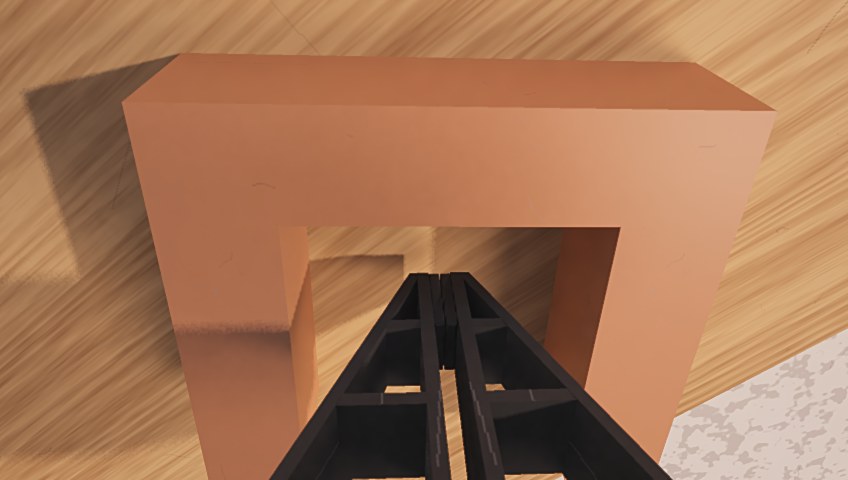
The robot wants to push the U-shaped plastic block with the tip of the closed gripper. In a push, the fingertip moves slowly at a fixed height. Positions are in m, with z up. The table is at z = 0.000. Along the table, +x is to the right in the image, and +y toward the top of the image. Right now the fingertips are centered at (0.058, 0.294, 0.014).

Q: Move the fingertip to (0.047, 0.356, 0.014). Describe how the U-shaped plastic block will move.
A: It slides along with almost no turn.
